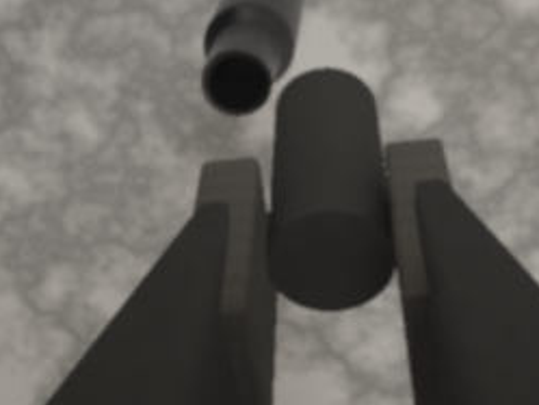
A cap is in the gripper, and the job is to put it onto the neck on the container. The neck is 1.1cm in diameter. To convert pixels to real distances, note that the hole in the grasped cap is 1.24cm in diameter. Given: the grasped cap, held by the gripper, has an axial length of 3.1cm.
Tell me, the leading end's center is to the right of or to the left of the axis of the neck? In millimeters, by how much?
right, 14.1 mm
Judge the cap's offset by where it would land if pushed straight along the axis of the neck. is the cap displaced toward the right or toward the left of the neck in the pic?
toward the right
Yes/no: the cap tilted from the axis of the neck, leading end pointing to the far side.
no
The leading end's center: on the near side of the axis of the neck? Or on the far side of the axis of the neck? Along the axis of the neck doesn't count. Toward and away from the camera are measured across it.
far side
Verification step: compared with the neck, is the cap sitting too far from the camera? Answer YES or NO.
YES
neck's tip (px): (236, 83)
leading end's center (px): (326, 110)
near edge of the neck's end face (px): (242, 50)
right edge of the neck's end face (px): (271, 90)
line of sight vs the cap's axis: 34°
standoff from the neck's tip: 1.5 mm
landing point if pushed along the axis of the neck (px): (326, 106)
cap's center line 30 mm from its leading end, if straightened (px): (319, 215)
